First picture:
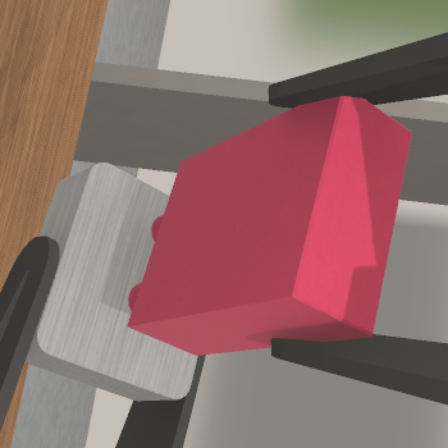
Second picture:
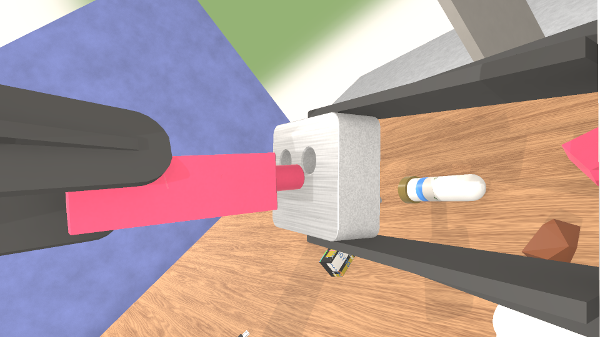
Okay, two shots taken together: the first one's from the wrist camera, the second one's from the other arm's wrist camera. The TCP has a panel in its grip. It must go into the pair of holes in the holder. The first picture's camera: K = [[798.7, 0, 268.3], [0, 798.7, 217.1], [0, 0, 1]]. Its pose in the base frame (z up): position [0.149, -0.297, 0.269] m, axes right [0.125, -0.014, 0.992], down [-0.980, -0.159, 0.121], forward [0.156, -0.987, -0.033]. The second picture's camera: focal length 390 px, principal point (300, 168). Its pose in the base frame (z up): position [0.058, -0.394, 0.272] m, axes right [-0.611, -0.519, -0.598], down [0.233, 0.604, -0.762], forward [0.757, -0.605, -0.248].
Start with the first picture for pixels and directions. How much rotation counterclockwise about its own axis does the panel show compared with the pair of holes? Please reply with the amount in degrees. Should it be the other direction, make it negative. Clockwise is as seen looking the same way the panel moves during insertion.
-2
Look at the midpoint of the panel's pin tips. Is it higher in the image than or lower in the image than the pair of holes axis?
Higher
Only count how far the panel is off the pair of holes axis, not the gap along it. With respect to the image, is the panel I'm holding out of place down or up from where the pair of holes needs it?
up
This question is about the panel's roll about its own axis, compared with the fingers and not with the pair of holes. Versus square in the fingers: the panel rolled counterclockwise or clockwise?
Clockwise
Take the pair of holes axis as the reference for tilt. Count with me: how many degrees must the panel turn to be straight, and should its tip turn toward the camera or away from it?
4 degrees, toward the camera.
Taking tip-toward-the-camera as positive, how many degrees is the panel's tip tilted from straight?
-4 degrees
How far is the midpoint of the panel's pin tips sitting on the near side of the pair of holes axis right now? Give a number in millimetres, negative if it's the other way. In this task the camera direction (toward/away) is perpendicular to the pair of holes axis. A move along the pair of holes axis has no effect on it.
4
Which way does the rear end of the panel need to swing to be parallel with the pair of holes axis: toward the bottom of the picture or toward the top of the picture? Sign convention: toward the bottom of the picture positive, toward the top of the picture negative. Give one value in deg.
1
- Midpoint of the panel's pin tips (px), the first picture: (155, 266)
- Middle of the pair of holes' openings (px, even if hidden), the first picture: (163, 275)
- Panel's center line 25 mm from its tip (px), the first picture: (217, 248)
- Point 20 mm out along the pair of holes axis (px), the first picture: (217, 263)
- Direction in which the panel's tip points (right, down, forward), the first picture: [-0.60, 0.19, 0.78]
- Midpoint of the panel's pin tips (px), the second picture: (286, 175)
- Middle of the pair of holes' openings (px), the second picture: (296, 161)
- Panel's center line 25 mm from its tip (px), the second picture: (216, 180)
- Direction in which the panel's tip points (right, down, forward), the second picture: [0.85, -0.05, 0.52]
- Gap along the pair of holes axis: 4 mm
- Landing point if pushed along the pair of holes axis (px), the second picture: (296, 175)
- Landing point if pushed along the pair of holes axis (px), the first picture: (145, 268)
